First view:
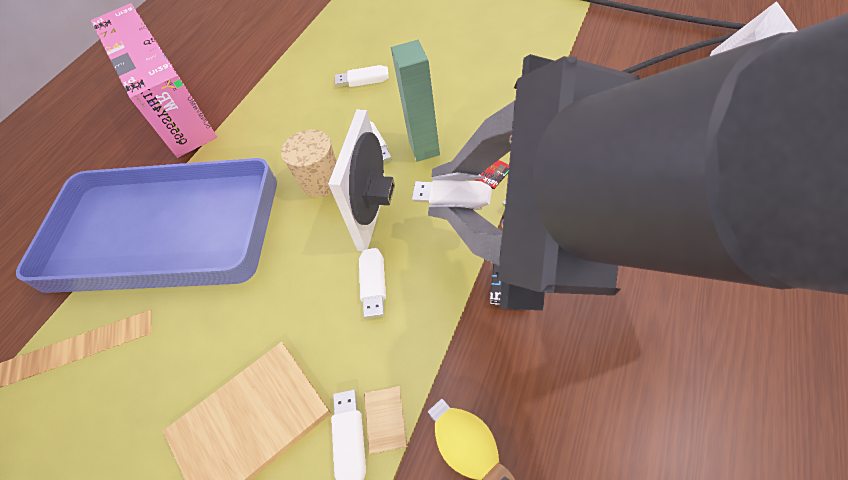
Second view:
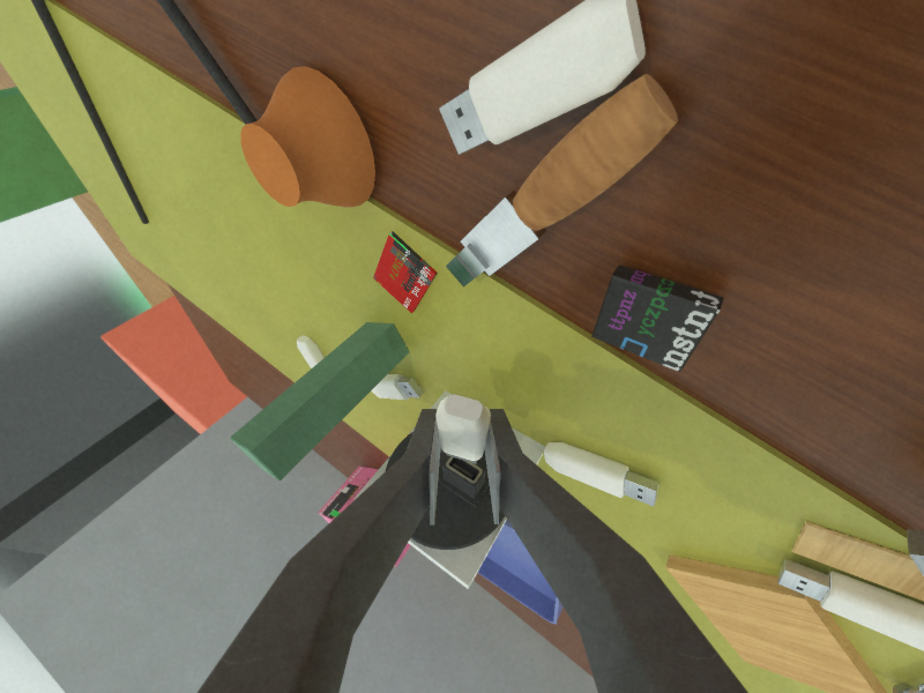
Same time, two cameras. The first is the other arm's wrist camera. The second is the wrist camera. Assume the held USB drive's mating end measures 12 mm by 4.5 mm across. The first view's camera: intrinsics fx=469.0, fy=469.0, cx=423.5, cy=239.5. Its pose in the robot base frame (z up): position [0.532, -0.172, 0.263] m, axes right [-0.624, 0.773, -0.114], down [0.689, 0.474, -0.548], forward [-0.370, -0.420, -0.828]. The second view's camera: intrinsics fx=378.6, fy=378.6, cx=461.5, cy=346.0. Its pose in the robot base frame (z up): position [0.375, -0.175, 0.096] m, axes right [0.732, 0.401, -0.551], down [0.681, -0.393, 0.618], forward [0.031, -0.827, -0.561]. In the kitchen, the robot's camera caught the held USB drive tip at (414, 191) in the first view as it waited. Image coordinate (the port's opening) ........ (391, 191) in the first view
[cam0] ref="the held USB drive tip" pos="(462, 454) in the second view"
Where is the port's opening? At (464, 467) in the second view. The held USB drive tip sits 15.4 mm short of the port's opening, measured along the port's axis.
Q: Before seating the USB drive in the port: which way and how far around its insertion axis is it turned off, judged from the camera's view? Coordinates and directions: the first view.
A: counterclockwise 17°
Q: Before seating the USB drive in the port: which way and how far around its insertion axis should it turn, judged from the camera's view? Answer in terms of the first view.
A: clockwise 17°
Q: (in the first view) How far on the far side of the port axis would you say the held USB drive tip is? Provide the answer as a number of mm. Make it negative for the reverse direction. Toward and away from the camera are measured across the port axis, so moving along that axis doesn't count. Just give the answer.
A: -1.2
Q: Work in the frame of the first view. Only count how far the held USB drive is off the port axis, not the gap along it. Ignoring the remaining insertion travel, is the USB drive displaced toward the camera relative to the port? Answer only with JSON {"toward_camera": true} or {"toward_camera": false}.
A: {"toward_camera": true}
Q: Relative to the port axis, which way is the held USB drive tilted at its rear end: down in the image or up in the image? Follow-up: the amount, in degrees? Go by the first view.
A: up, 1°
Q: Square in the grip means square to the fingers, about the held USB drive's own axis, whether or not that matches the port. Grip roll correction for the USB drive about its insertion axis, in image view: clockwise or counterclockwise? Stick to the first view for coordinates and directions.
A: counterclockwise
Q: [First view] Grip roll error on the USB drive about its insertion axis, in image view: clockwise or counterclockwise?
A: clockwise
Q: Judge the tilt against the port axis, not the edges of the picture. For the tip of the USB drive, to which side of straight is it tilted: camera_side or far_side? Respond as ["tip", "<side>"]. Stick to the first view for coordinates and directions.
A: ["tip", "far_side"]
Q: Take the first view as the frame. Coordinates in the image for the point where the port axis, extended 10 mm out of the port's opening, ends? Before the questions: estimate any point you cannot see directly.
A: (406, 192)
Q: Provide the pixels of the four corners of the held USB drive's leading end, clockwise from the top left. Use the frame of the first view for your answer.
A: (415, 181), (417, 184), (414, 202), (411, 199)
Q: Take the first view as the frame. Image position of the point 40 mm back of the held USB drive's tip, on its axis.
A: (477, 194)
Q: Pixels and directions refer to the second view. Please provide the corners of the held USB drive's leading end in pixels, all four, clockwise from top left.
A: (449, 444), (479, 452), (476, 464), (446, 455)
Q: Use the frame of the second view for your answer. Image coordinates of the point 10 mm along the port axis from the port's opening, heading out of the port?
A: (464, 457)
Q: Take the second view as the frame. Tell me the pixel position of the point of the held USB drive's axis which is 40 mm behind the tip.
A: (463, 416)
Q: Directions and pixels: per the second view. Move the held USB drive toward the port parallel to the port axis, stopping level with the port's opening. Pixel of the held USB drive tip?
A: (462, 470)
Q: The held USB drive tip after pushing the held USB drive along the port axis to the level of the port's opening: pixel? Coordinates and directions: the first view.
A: (390, 189)
